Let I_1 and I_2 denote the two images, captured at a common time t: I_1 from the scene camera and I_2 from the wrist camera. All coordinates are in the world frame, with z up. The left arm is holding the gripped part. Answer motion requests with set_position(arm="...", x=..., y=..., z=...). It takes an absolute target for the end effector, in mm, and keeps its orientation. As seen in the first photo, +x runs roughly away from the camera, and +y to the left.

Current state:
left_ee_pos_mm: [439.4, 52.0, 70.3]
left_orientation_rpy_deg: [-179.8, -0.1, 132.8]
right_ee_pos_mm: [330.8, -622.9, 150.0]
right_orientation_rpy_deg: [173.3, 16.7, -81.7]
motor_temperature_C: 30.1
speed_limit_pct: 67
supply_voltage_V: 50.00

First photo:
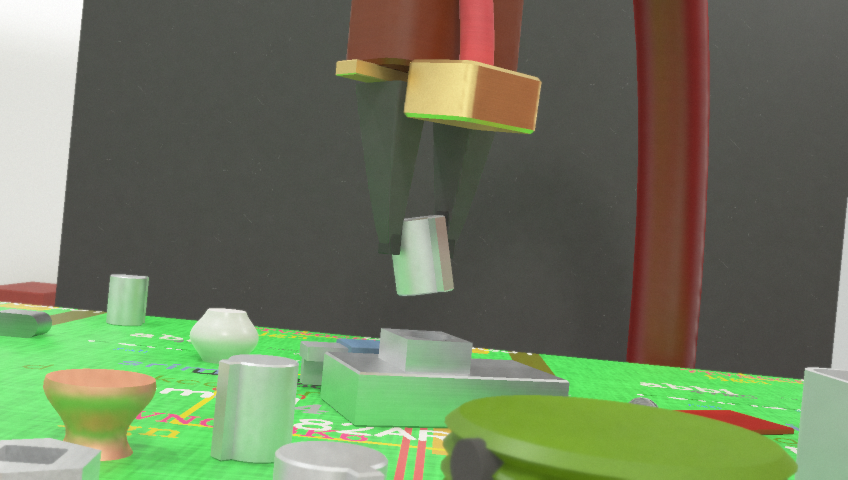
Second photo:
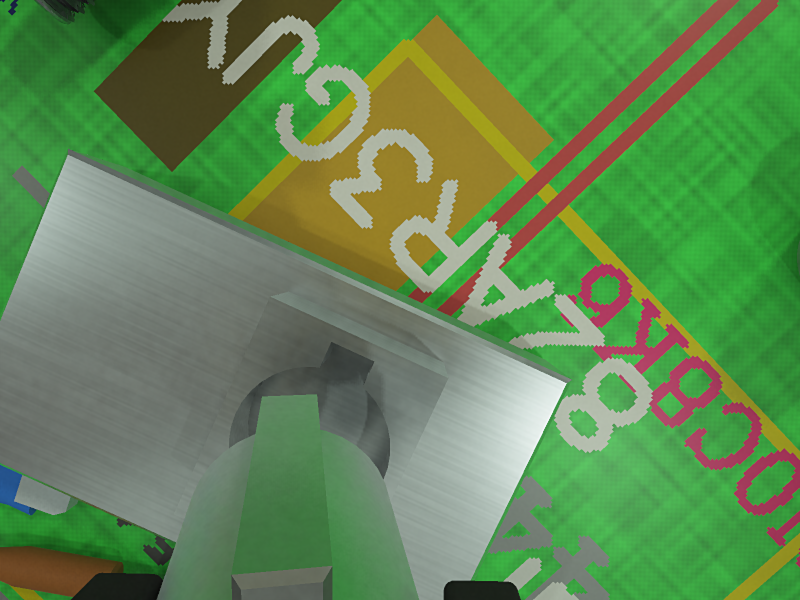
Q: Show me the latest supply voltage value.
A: 50.00 V
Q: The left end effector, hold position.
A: set_position(arm="left", x=439.4, y=52.0, z=70.3)
